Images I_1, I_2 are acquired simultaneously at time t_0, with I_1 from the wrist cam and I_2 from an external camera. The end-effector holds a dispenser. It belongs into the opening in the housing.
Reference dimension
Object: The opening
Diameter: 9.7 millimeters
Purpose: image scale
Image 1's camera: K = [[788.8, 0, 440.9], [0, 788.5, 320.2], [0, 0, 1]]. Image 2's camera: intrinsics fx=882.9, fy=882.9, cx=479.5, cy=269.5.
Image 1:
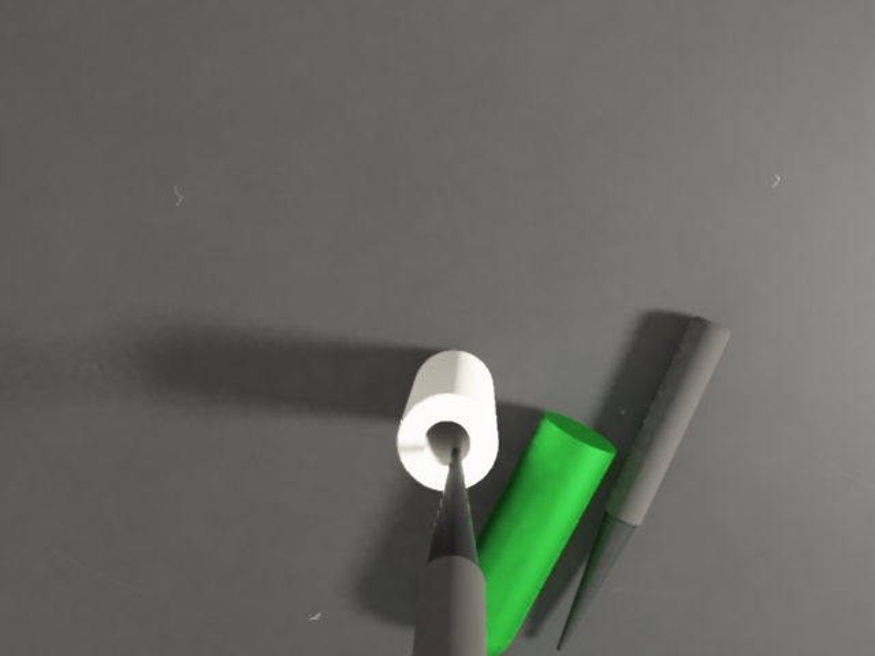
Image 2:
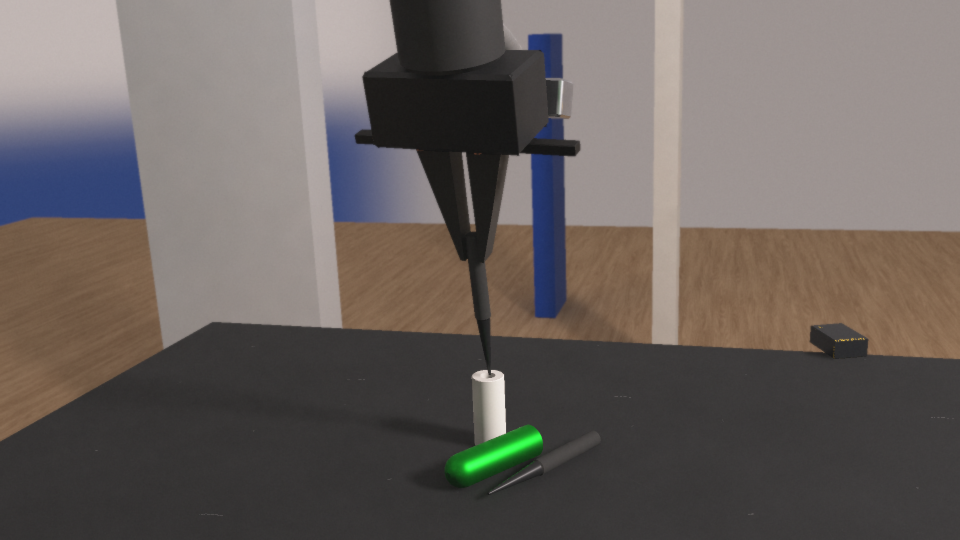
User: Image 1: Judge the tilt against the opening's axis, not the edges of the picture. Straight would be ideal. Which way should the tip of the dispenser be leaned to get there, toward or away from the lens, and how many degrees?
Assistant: Away from the lens, 10°

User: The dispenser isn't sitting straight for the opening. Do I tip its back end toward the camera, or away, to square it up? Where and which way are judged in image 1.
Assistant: Toward

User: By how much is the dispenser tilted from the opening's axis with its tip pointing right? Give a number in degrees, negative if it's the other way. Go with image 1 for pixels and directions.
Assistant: -1

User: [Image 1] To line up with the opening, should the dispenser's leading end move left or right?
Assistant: left

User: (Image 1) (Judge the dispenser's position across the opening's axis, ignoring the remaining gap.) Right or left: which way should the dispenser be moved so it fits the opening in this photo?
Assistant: left

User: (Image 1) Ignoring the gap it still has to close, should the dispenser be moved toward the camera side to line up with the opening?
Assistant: Yes

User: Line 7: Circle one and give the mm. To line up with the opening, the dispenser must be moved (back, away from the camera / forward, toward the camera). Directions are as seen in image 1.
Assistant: Forward, toward the camera, 1.0 mm
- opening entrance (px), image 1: (447,443)
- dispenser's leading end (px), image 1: (456,451)
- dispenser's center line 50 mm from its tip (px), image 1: (450,624)
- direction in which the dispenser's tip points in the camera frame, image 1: [0.04, -0.33, 0.94]
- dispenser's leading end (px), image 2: (489,374)
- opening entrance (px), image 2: (487,375)
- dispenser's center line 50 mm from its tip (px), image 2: (481,303)
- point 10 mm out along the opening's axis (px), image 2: (487,360)
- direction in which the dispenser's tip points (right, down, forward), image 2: [0.11, 0.91, 0.41]
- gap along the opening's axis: 1.3 mm
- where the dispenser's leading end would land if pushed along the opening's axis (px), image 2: (489,376)
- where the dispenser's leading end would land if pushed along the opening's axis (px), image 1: (456,448)
